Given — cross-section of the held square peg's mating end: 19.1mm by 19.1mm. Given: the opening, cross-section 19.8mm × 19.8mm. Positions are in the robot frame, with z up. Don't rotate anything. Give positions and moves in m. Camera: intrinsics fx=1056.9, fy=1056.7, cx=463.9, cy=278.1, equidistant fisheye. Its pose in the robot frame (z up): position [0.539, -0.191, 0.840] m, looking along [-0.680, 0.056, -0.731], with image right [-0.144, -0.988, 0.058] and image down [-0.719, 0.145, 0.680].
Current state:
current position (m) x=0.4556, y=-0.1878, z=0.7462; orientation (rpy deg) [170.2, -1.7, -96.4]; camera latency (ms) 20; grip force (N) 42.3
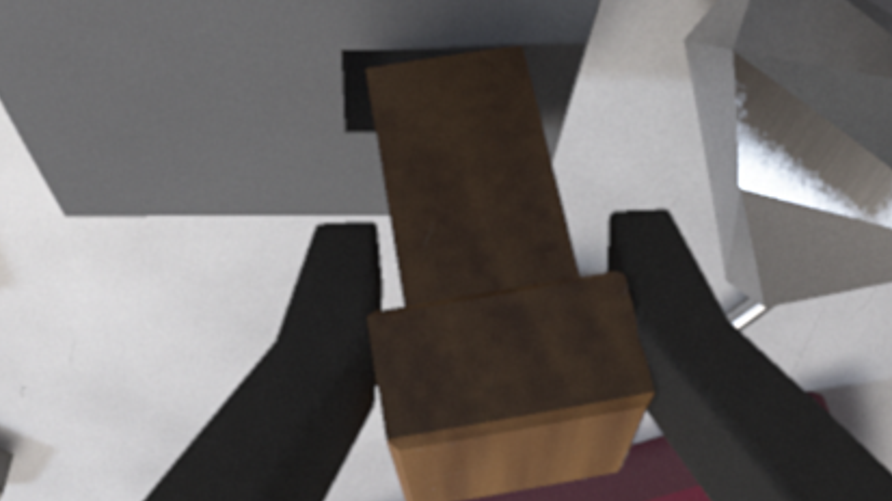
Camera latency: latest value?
20 ms
